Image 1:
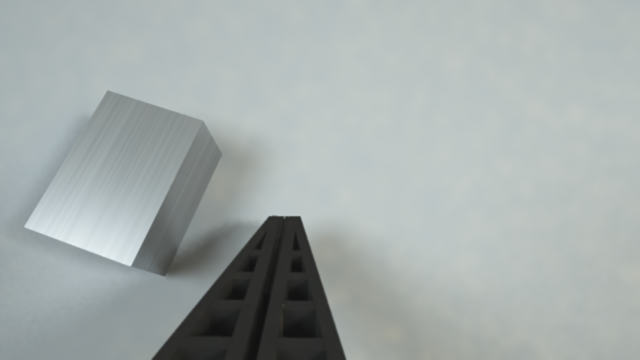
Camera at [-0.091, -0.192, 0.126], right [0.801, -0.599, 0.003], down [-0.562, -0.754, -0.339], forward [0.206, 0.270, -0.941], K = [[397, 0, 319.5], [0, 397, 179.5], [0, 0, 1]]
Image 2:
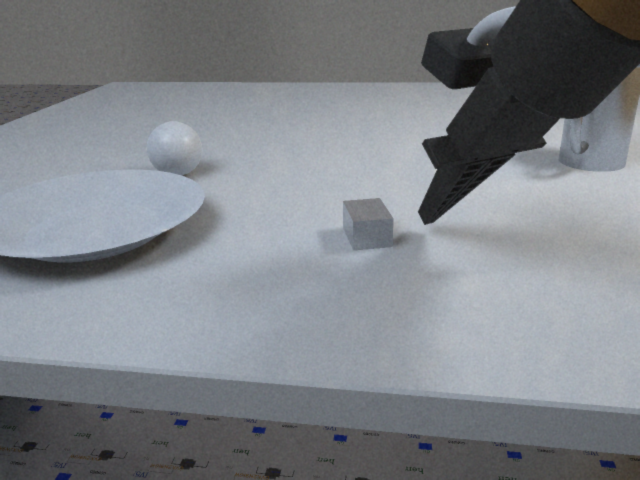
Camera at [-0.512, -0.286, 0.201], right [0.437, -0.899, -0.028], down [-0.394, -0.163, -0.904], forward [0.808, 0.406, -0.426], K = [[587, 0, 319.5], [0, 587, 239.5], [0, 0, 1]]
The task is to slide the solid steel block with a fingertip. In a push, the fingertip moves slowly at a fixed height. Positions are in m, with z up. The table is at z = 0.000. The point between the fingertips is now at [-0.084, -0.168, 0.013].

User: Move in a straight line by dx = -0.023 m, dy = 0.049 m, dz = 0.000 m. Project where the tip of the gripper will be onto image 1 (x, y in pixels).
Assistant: [134, 155]

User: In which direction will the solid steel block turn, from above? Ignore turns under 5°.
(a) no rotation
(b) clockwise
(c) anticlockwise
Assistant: c
